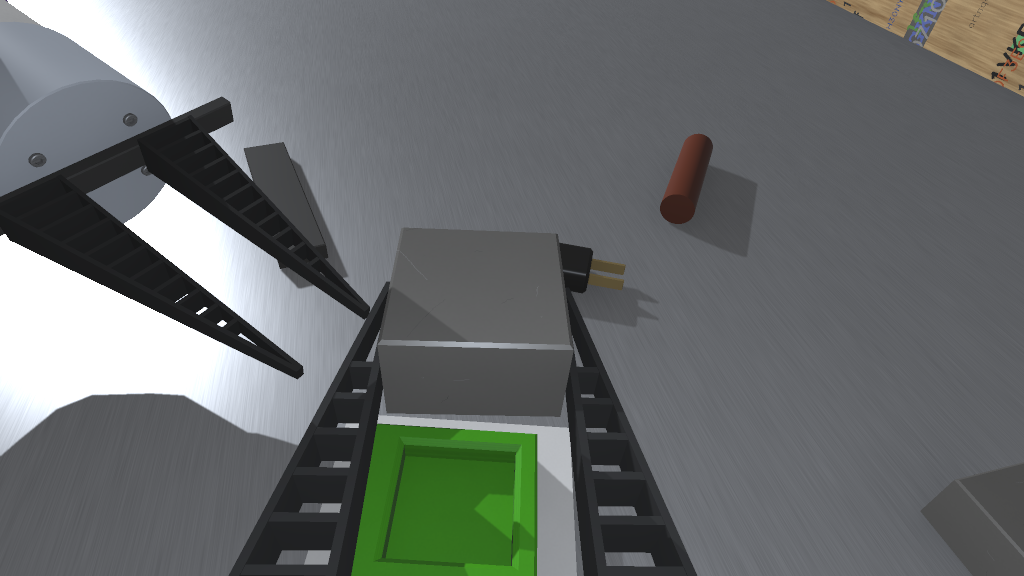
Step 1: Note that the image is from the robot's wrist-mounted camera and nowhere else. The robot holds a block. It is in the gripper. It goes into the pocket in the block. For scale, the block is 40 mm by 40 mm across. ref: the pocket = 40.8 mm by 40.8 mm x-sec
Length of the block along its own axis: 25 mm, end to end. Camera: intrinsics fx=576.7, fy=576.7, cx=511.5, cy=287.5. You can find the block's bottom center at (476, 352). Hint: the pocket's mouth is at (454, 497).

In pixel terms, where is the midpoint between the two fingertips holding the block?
(478, 292)
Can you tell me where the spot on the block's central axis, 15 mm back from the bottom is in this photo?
(477, 310)
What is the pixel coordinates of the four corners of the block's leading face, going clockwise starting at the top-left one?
(409, 298), (545, 303), (556, 416), (390, 412)
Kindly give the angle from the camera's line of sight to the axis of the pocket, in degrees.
28°
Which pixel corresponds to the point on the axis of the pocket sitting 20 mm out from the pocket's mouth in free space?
(453, 465)
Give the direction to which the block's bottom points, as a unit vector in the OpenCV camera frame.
[-0.06, 0.74, 0.67]
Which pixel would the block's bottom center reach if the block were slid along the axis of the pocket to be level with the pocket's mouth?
(471, 492)
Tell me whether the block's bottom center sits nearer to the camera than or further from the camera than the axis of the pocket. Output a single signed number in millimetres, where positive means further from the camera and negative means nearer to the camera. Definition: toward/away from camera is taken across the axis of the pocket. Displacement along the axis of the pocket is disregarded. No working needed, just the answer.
1.7
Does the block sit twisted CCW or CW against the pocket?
It sits twisted 3° CCW.
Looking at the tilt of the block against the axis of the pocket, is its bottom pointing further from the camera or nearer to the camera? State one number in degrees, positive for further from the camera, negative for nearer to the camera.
0
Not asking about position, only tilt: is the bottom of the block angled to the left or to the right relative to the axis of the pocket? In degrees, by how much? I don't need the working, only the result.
0°
